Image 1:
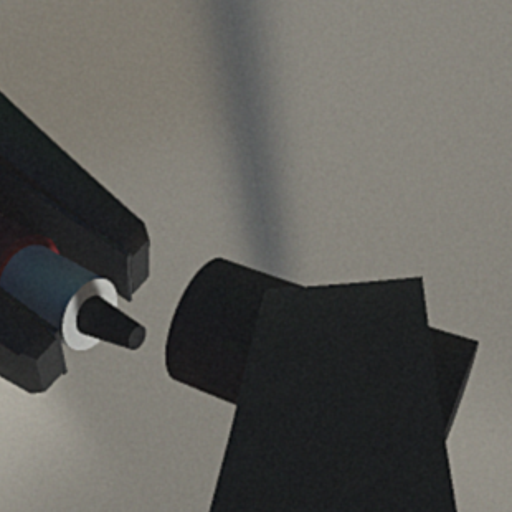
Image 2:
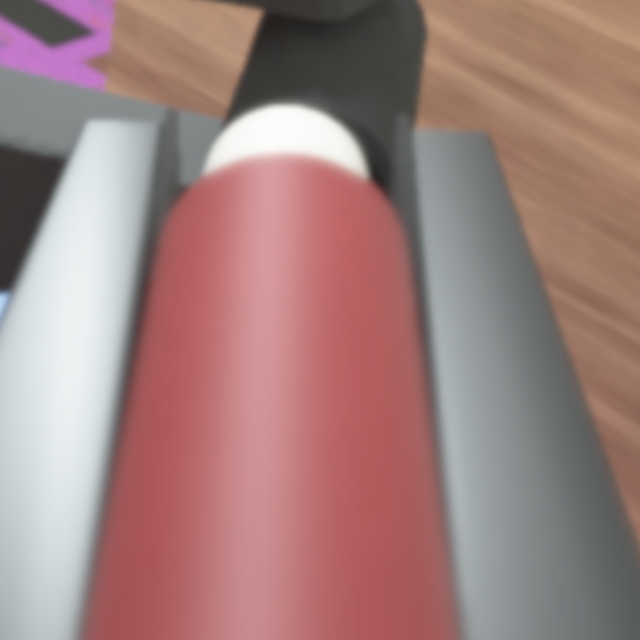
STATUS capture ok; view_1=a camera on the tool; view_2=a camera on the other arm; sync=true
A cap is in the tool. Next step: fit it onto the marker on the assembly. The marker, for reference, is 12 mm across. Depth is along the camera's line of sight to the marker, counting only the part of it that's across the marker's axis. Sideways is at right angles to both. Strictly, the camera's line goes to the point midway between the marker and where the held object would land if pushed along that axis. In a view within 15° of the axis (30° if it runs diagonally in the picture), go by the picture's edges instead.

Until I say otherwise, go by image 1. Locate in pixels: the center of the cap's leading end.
(197,318)
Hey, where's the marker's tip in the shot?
(137,337)
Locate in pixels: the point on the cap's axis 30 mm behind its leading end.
(440,403)
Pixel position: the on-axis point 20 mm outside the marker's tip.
(263,395)
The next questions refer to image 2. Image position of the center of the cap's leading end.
(304,199)
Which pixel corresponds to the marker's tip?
(286,140)
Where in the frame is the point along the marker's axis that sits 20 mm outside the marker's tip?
(289,55)
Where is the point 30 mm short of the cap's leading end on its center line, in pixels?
(341,40)
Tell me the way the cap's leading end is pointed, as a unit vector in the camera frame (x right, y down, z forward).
[-0.10, 0.36, -0.93]
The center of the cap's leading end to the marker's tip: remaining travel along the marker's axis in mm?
11 mm
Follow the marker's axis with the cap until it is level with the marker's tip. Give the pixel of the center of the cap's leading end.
(304,259)
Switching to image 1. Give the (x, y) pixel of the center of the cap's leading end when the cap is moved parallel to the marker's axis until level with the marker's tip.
(125,286)
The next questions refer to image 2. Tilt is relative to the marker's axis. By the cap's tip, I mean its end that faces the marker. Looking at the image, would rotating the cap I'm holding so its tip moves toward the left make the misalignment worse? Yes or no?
Yes
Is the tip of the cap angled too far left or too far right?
Too far left
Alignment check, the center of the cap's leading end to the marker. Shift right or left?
Left
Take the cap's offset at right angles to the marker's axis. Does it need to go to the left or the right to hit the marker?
left
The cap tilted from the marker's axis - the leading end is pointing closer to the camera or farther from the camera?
Farther
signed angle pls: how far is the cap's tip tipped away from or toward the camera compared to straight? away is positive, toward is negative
+8°
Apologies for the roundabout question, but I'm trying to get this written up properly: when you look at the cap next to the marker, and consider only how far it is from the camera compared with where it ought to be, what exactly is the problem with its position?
It's too far from the camera
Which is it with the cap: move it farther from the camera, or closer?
Move it closer to the camera, 9 mm.
